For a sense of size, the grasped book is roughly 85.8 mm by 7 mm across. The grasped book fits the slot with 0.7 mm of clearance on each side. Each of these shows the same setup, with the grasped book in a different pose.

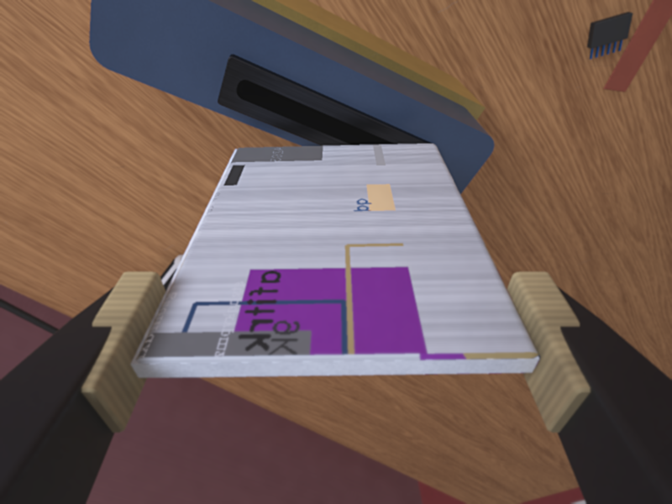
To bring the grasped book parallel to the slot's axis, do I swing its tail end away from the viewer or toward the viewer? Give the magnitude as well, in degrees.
Away, 2°

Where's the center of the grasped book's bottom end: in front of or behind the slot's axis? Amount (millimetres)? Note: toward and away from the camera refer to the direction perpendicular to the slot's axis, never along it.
Behind, 5.6 mm

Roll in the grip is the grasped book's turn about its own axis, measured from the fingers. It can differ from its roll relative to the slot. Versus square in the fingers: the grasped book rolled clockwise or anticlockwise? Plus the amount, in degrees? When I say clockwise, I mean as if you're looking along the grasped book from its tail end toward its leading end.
Anticlockwise, 1°

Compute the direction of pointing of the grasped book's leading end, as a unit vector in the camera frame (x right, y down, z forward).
[0.00, -0.63, 0.78]

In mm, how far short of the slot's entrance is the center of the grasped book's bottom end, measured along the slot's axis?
13.2 mm

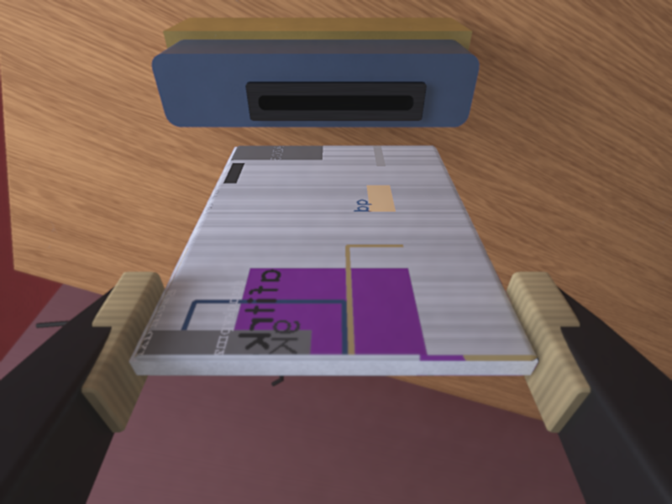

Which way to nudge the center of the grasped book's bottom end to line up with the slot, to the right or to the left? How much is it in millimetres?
0.0 mm

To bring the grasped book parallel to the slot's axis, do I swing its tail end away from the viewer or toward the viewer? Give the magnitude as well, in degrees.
0°

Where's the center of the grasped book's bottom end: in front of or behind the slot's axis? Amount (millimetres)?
0.0 mm

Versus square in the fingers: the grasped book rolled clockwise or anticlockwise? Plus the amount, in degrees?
0°

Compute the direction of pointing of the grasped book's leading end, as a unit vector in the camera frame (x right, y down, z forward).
[0.00, -0.63, 0.78]

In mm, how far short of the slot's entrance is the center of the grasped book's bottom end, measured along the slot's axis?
64.9 mm

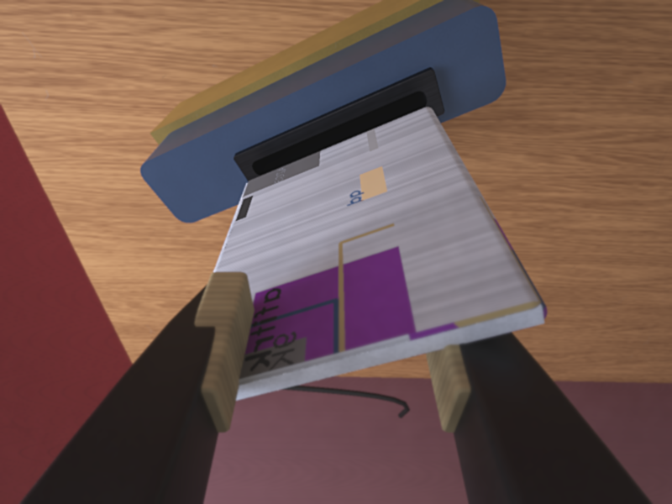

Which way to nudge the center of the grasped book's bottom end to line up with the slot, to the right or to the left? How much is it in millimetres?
Left, 0.2 mm

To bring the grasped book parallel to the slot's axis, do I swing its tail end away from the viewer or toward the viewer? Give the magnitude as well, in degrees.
0°

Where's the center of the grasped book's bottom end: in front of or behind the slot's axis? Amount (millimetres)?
0.0 mm

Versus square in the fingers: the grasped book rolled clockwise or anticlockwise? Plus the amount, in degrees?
Anticlockwise, 24°

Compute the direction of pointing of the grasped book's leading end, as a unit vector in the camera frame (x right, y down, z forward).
[0.00, -0.63, 0.78]

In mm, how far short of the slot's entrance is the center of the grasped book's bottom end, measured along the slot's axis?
17.4 mm

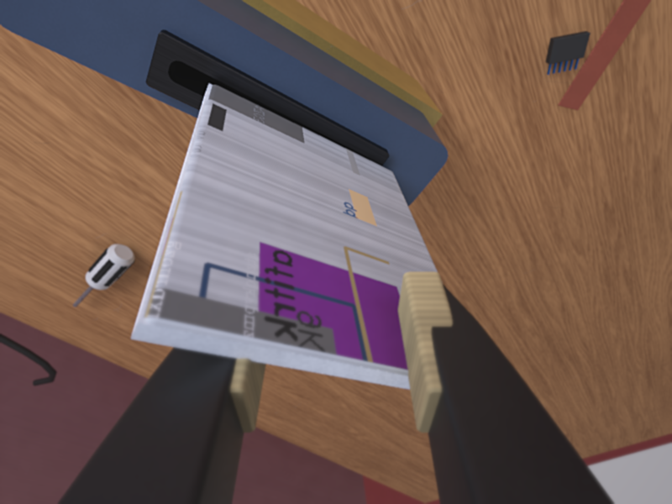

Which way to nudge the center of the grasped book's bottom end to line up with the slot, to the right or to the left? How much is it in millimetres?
Left, 12.2 mm

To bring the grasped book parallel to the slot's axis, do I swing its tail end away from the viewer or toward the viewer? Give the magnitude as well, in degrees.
Toward, 1°

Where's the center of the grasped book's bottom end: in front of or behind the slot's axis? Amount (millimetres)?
Behind, 5.8 mm

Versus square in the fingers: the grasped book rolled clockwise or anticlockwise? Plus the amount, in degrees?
Clockwise, 31°

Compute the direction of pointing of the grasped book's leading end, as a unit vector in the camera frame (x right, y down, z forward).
[-0.13, -0.68, 0.72]

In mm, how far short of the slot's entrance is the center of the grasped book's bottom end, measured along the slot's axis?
2.5 mm
